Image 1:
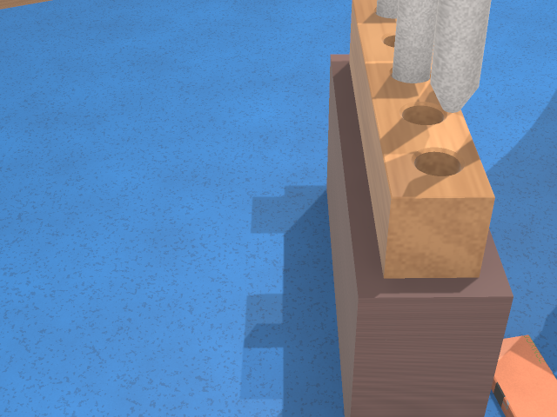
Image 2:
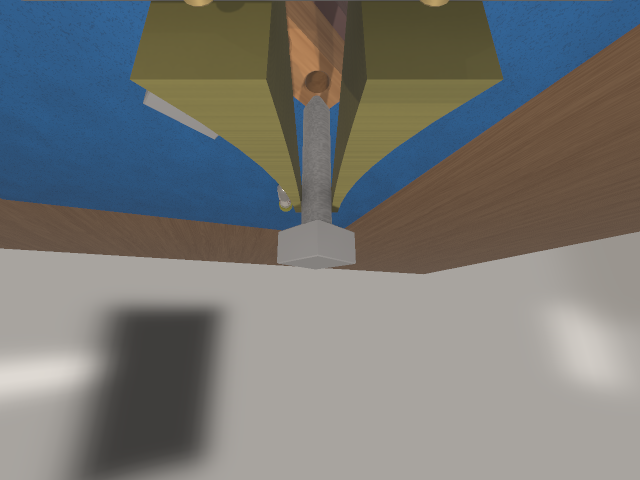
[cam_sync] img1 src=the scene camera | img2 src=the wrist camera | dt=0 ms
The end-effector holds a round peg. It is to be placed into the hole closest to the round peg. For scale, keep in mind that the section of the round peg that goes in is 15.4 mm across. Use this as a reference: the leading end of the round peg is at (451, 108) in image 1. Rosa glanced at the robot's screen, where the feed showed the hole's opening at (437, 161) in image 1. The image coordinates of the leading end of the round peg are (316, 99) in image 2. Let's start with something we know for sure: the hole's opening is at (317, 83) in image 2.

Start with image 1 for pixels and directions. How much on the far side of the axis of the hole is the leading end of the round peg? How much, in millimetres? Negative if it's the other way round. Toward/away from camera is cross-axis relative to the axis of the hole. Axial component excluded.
4.7
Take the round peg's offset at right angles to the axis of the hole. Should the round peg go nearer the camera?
Yes
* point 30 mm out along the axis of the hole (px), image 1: (448, 82)
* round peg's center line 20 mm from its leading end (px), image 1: (458, 52)
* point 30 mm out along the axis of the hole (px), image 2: (317, 122)
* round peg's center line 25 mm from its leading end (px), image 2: (316, 135)
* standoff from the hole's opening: 18.3 mm
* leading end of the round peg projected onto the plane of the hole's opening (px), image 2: (316, 76)
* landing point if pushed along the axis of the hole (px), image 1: (444, 154)
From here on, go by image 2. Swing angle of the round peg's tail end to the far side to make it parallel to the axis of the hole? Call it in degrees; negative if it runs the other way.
-1
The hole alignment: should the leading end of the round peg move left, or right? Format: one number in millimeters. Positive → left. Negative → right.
-0.6
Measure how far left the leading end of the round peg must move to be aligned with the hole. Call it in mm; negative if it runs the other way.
-0.6
